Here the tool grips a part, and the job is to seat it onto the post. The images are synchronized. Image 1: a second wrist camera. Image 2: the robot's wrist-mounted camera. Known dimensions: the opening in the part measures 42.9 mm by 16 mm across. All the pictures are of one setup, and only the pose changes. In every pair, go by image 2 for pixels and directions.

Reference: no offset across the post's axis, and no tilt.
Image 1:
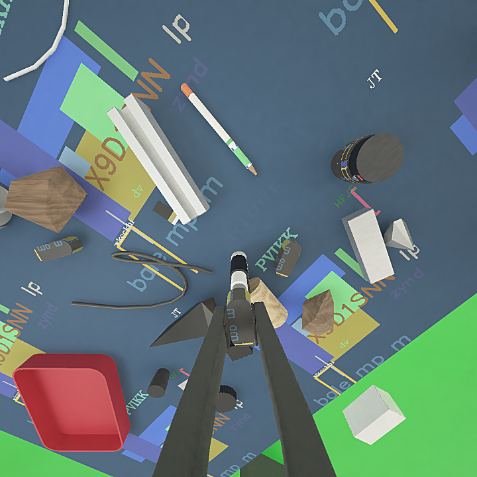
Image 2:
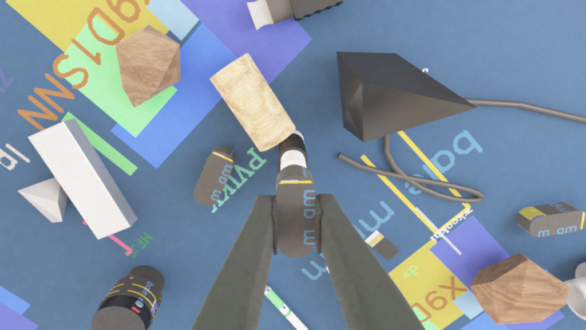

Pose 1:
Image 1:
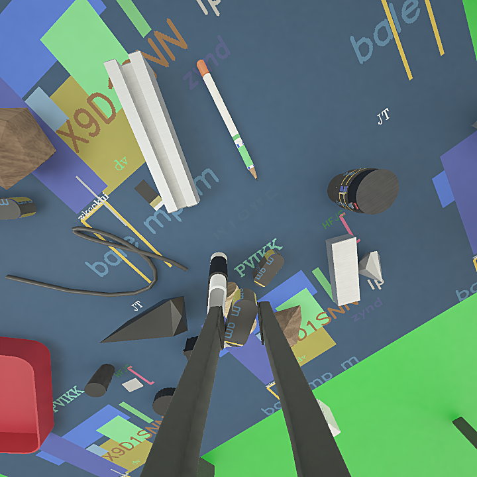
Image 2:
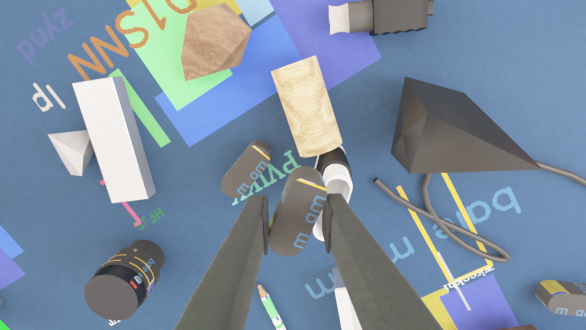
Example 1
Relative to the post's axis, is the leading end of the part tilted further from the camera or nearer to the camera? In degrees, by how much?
nearer, 1.7 deg
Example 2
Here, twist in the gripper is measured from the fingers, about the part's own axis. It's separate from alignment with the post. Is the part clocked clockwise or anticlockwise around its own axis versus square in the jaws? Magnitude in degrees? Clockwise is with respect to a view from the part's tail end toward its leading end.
clockwise, 22.5 deg
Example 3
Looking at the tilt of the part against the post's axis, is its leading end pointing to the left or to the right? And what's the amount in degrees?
left, 4.6 deg
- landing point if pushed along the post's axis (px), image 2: x=296, y=200
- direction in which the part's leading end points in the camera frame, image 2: [-0.02, -0.33, 0.94]

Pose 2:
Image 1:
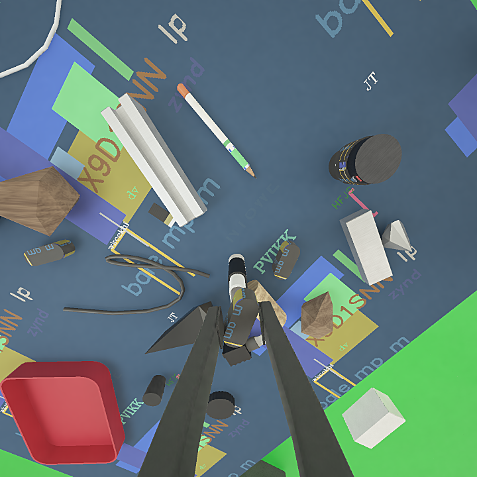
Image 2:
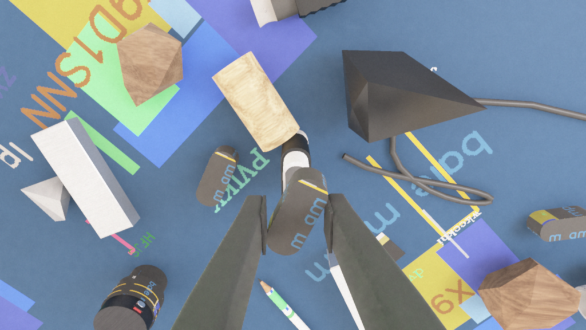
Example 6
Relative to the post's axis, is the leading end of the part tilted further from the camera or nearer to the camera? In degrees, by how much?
nearer, 1.0 deg
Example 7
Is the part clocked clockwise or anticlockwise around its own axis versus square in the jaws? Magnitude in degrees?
clockwise, 26.0 deg
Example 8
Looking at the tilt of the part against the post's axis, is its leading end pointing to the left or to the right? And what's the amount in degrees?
right, 2.4 deg
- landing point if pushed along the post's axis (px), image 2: x=296, y=196
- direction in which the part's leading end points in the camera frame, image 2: [0.04, -0.35, 0.93]

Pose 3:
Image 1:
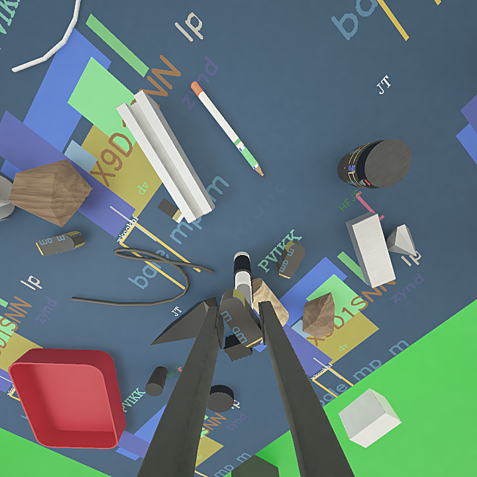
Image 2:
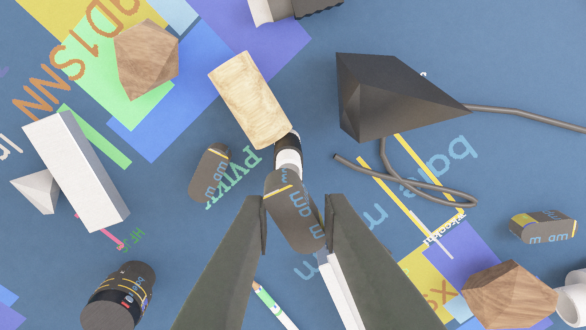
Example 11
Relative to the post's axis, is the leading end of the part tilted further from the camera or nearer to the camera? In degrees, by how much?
nearer, 8.6 deg
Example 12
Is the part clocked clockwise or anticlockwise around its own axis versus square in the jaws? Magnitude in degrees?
anticlockwise, 26.4 deg
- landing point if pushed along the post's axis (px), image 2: x=293, y=191
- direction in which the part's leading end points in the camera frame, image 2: [-0.03, -0.46, 0.89]
